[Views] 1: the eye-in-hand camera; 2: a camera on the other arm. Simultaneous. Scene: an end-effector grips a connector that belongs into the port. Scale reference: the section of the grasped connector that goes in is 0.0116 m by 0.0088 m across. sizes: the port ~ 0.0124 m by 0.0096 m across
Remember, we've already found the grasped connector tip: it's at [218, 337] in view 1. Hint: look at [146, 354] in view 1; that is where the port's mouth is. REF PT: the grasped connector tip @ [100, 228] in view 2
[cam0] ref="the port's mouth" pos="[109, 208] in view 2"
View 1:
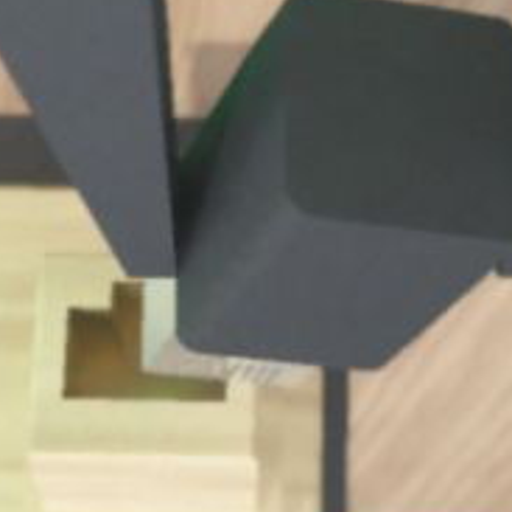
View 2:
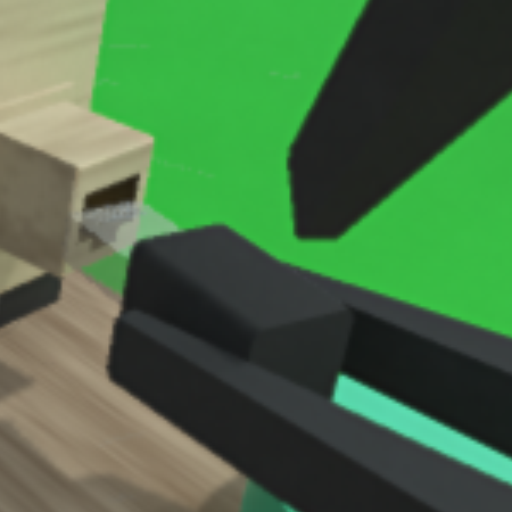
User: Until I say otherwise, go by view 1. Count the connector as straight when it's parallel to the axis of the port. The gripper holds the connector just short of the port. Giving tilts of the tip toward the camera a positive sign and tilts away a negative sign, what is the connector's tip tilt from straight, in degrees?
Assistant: -1.8°
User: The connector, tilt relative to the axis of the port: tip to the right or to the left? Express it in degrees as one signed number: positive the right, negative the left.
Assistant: -17.2
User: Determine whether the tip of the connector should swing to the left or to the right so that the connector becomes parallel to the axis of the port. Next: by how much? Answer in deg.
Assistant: Right, 17.2°
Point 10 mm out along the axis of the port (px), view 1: [139, 305]
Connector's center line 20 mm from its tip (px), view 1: [305, 234]
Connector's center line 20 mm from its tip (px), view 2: [194, 299]
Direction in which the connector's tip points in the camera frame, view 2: [-0.47, -0.45, 0.76]
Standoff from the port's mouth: 2.7 mm
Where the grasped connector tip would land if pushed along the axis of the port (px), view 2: [83, 221]
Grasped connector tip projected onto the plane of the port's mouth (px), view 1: [218, 350]
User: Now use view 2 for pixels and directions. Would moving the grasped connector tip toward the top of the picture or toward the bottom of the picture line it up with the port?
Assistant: Up
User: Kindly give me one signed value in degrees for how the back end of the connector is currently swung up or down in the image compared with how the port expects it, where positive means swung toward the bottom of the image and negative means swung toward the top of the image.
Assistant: +8.4°
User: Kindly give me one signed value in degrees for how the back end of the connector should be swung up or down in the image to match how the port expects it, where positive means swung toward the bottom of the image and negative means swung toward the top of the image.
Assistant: -8.4°
